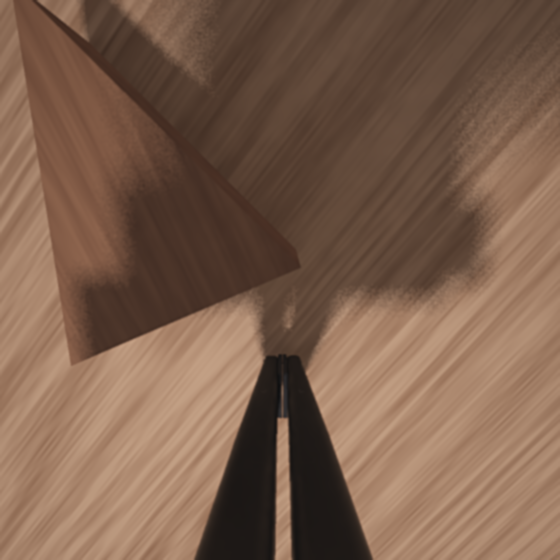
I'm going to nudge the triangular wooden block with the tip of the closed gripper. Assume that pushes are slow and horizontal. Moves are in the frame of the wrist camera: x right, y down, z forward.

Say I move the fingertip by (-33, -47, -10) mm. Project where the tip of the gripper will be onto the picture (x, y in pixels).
(196, 256)

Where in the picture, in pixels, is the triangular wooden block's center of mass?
(154, 214)

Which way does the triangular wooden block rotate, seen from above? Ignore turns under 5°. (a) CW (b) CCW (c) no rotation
c

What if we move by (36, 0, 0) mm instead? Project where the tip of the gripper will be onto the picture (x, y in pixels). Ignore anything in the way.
(371, 374)
